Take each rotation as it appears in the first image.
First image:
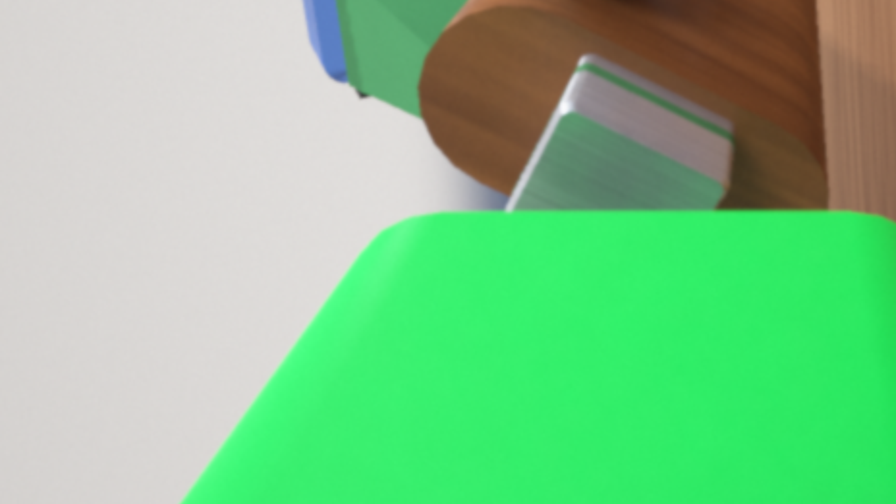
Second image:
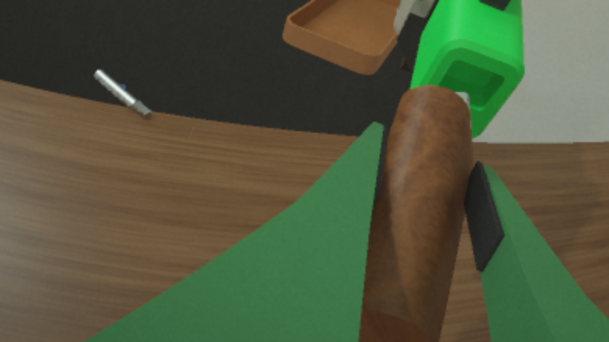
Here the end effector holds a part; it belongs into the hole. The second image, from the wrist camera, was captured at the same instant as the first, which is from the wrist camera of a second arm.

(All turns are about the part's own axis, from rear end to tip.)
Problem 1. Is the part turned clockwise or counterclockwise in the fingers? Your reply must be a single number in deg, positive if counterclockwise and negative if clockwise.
-28
